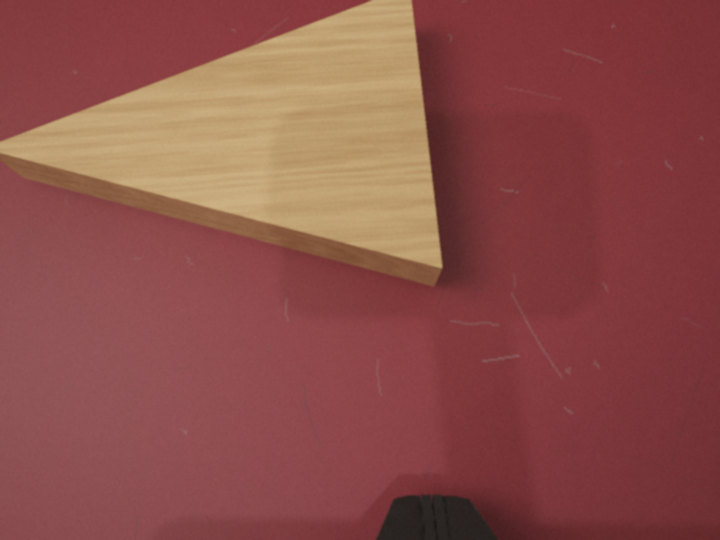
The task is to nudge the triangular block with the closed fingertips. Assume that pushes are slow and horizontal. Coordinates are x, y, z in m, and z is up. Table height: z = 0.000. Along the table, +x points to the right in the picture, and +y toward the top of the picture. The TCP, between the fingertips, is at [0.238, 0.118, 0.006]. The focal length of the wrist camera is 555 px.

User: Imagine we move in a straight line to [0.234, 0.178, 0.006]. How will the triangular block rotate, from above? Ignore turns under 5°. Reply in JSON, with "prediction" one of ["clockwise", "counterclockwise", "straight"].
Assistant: {"prediction": "counterclockwise"}

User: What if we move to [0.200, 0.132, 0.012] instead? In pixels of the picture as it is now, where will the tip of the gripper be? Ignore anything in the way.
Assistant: [203, 417]
